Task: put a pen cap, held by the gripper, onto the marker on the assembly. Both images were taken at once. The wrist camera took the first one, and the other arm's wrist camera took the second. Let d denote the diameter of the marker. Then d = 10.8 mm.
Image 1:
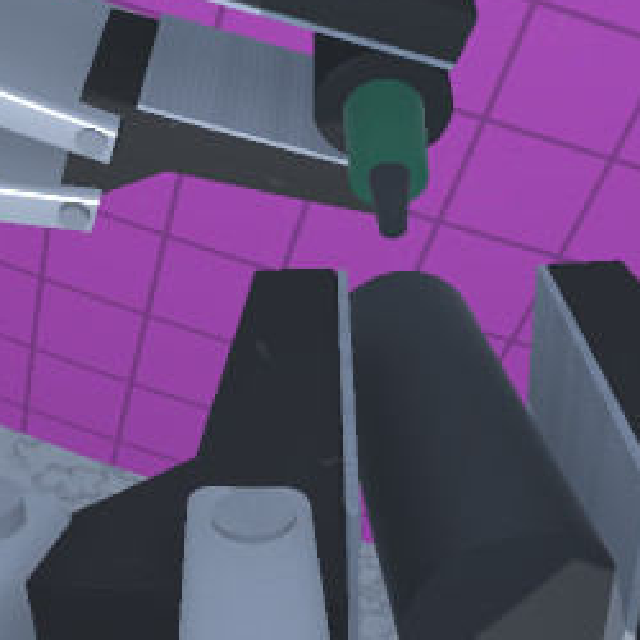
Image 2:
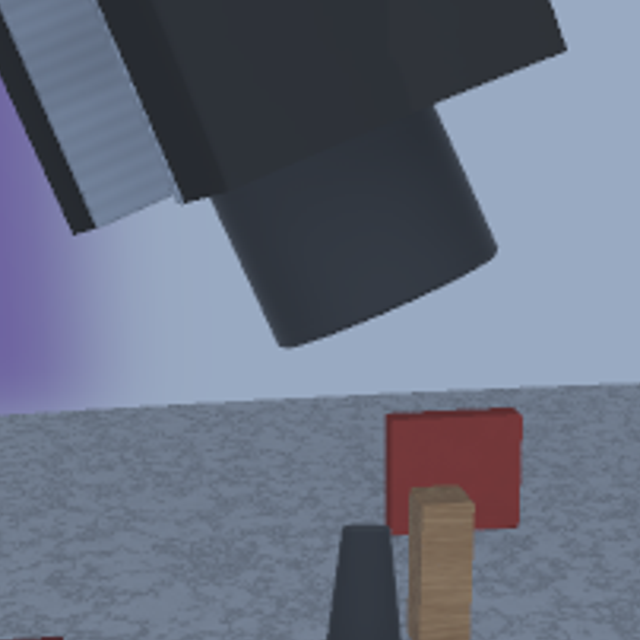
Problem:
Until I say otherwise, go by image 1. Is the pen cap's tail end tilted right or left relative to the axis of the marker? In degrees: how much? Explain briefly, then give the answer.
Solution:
Leading end at x=400, y=337
30 mm back along its center line: x=464, y=497
If it were straight, that would be at x=417, y=591
The difference has a component of 50.4 px right
At about 11.9 px/mm, that's 50.4 / 11.9 = 4.2 mm
Its tail end leans asin(4.2 / 30) = 8° that way, so its leading end points left
So: 8 deg right

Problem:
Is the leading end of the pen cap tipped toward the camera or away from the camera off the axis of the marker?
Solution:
away

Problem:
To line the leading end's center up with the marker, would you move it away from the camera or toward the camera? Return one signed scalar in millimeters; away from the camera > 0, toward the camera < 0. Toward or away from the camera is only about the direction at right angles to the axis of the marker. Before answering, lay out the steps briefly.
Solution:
Image 1: leading end at x=400, y=337, marker at x=393, y=229
Image 2: leading end at x=389, y=300, marker at x=366, y=527
Let g be the gap along the axis, d the offset away from image 1's camera, and s the offset to the right in image 1
s ≈ -0.1 mm
In image 1 it looks 11.7 mm out along the axis: 0.71 g + 0.71 d = 11.7
In image 2 it looks 14.8 mm out along the axis: 0.99 g + 0.09 d + 0.14 s = 14.8
Solving: g = 14.8 mm, d = 1.7 mm
So: -1.7

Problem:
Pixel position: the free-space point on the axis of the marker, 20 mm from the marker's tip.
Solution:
x=403, y=365

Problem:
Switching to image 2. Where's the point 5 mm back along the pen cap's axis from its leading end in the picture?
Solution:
x=358, y=229

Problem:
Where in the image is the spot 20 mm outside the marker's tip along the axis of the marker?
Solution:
x=367, y=220

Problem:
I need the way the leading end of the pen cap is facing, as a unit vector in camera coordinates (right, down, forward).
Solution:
[0.42, 0.89, 0.16]

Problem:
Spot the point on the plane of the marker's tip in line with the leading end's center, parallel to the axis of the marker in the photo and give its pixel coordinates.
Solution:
x=387, y=526

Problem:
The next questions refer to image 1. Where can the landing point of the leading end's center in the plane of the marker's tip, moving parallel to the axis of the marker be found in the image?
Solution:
x=393, y=239

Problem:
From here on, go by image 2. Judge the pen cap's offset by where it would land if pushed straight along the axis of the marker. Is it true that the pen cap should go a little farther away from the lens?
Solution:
No
